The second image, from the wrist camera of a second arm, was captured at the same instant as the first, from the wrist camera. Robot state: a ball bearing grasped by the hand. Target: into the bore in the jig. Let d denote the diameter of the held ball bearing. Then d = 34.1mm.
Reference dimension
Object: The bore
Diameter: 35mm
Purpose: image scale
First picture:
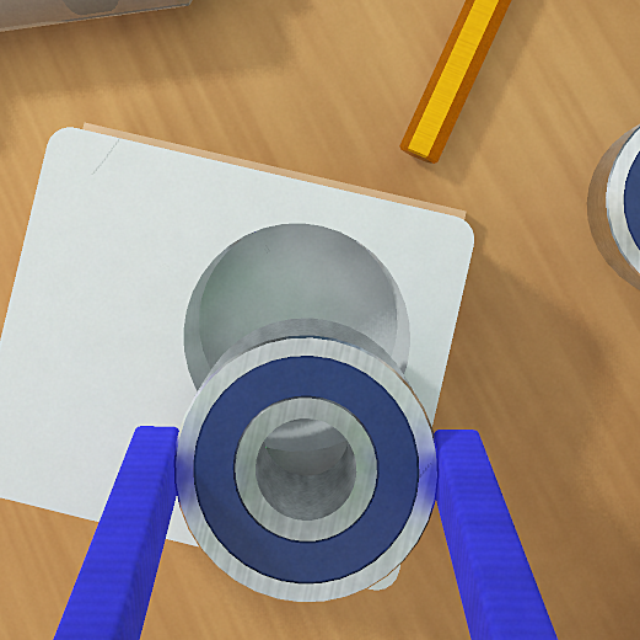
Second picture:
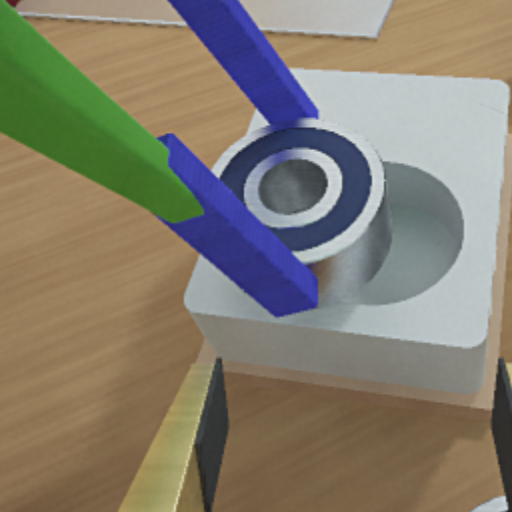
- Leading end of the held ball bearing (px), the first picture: [306, 432]
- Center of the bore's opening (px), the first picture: [296, 336]
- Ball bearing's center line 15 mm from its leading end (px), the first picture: [305, 467]
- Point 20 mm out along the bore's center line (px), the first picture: [294, 364]
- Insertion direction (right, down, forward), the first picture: [0.02, 0.02, 1.00]
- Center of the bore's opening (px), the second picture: [376, 228]
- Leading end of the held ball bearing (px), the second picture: [307, 233]
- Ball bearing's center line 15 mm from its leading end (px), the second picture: [293, 188]
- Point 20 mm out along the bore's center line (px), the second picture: [366, 165]
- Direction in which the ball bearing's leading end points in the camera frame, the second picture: [0.11, 0.63, 0.77]
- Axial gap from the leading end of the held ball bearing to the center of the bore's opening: 2.5 mm
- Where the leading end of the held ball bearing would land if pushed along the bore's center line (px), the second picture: [309, 240]
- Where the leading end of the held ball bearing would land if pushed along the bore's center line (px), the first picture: [306, 427]
